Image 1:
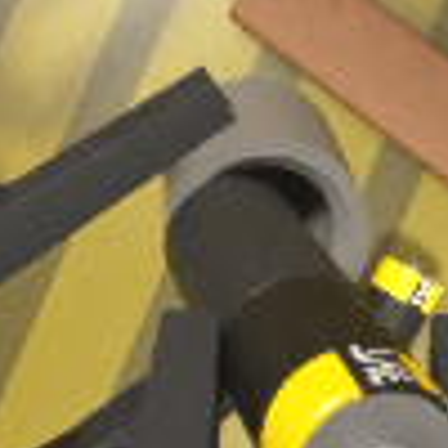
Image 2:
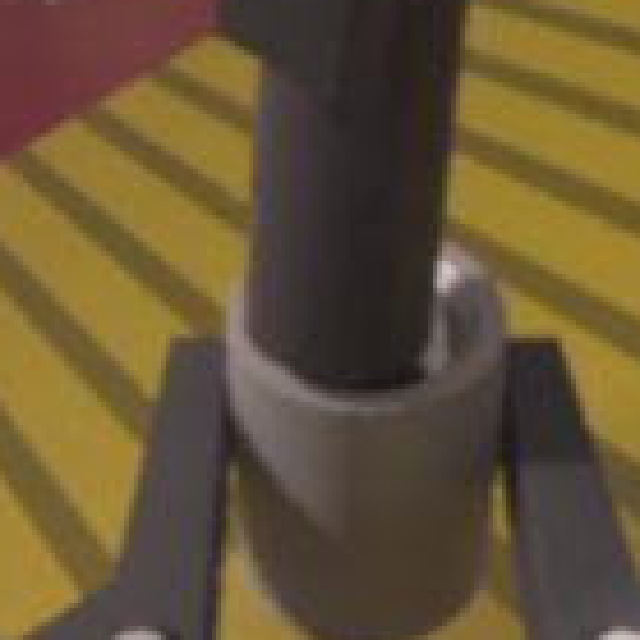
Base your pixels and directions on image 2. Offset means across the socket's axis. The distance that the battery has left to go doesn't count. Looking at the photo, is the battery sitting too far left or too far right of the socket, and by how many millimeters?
Too far left, 2.8 mm
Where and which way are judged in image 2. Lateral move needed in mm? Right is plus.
2.8 mm
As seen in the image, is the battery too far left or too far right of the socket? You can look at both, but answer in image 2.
Too far left
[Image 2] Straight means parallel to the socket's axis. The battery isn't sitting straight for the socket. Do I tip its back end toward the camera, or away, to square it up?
Toward
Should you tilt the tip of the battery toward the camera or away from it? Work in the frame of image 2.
away
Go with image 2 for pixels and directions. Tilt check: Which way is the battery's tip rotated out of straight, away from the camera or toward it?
The tip is rotated 8° toward the camera.
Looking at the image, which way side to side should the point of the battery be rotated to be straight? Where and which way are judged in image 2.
Right
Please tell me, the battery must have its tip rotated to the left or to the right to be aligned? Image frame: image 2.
To the right.
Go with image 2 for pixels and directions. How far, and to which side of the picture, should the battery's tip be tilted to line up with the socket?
4° to the right
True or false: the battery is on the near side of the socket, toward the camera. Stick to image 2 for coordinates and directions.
True
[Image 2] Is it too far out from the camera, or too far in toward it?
Too far in toward the camera, 4.2 mm.
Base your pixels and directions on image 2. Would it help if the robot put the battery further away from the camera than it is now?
Yes
